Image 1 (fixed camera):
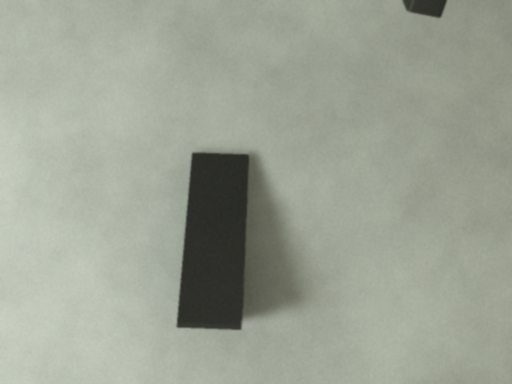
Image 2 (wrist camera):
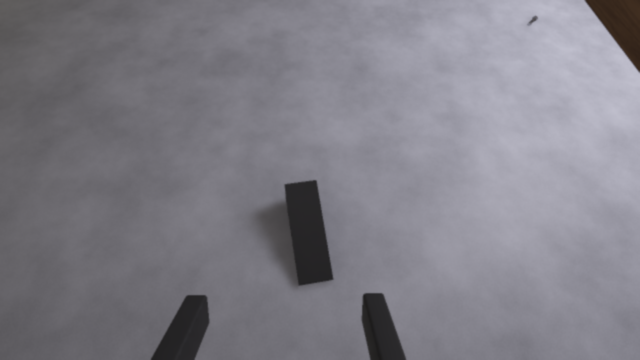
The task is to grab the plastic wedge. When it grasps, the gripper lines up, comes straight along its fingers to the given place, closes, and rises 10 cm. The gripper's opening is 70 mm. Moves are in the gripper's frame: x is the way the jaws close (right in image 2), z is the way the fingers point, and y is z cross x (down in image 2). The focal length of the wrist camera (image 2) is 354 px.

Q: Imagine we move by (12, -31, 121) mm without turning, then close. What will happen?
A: The fingers miss it, and close on air.

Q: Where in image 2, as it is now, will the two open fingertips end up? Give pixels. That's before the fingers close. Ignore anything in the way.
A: (263, 173) and (355, 173)
